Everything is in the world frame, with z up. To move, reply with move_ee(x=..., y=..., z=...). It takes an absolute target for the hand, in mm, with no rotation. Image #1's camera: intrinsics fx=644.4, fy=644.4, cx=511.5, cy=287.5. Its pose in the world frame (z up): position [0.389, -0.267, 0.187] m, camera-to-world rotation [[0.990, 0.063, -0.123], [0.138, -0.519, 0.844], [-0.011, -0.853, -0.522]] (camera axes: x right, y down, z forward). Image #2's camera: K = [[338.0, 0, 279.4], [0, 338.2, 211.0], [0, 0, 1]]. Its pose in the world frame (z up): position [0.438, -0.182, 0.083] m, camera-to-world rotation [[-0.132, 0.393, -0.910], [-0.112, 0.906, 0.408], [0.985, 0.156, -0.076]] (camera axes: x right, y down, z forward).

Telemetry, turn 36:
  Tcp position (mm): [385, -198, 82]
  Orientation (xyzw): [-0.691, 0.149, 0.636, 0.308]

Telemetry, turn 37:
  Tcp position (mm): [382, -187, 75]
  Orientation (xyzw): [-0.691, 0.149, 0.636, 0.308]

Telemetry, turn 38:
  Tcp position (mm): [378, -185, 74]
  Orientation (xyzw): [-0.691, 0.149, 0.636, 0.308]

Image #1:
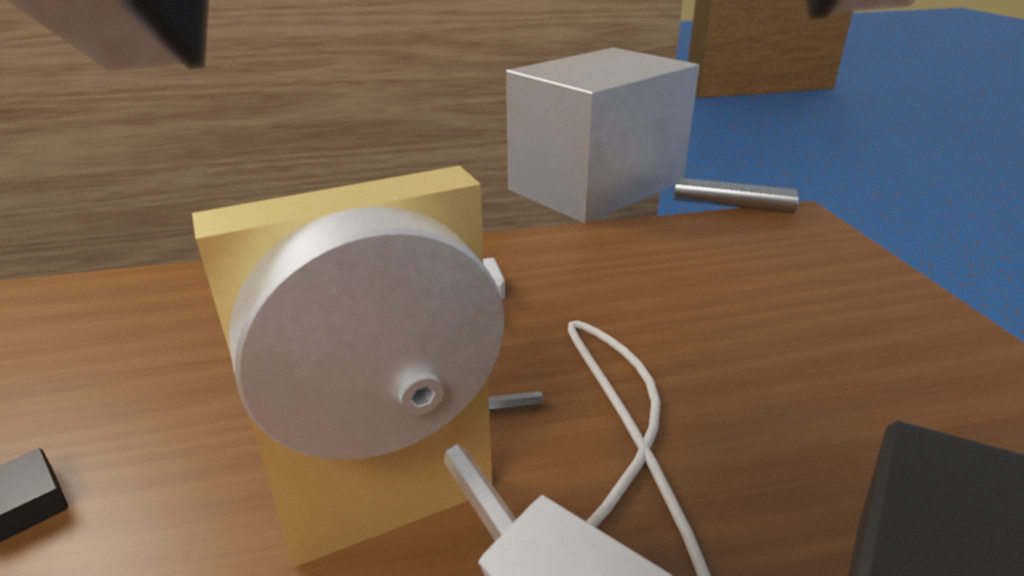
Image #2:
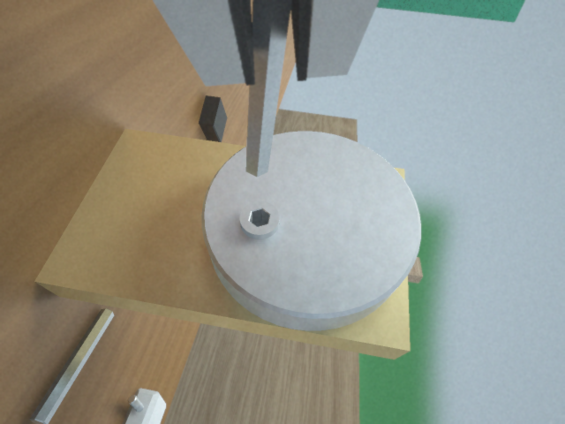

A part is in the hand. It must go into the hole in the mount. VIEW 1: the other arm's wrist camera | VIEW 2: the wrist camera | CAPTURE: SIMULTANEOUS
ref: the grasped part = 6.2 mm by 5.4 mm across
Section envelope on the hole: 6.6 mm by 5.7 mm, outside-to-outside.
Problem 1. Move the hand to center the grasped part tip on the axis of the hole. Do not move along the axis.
move_ee(x=378, y=-185, z=74)
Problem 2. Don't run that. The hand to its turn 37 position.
move_ee(x=382, y=-187, z=75)
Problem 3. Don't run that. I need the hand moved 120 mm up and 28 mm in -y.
move_ee(x=378, y=-213, z=194)
